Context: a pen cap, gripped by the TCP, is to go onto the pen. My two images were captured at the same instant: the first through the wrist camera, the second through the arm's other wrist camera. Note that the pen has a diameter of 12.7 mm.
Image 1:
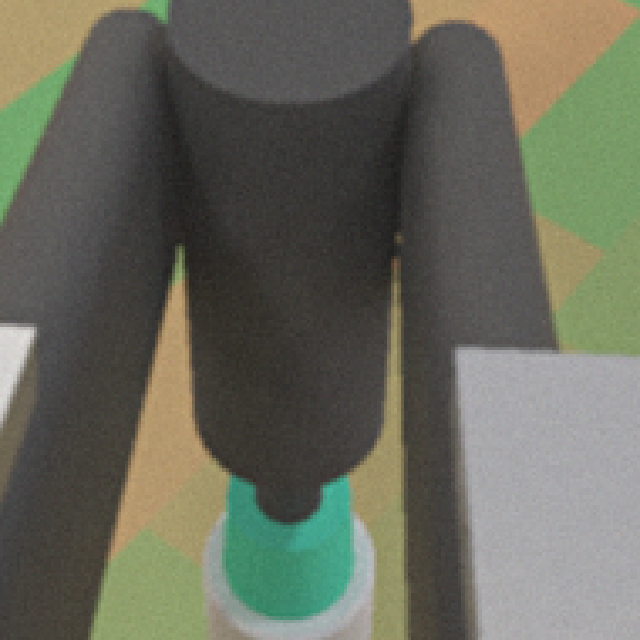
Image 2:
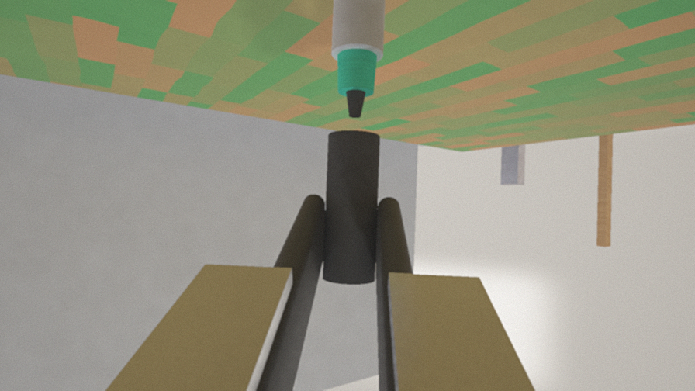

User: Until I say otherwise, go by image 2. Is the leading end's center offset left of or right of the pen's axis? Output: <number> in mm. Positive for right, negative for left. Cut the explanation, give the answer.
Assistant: 0.0

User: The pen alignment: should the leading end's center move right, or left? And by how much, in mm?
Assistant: 0.0 mm

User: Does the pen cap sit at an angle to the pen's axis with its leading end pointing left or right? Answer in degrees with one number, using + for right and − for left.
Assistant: 0

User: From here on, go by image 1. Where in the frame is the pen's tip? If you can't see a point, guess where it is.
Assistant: (289, 446)

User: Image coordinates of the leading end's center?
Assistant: (289, 407)

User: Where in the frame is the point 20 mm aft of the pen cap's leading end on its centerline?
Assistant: (289, 259)

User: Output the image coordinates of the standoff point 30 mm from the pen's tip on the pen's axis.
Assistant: (289, 225)

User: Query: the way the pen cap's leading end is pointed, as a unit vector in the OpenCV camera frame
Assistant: [0.00, 0.74, 0.68]

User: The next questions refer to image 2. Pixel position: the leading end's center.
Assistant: (354, 135)

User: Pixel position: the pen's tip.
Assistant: (354, 116)

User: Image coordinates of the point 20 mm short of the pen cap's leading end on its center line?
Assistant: (351, 197)

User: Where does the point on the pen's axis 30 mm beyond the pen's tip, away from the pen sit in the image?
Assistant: (351, 210)

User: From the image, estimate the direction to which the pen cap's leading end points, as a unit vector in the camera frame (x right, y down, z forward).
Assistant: [0.04, -1.00, 0.03]

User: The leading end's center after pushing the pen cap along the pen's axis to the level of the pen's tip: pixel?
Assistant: (354, 116)

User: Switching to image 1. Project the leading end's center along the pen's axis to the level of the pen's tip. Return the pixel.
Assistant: (289, 446)

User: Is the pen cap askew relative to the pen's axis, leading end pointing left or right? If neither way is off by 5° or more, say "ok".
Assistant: ok

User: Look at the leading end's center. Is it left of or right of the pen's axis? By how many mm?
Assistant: 0.0 mm
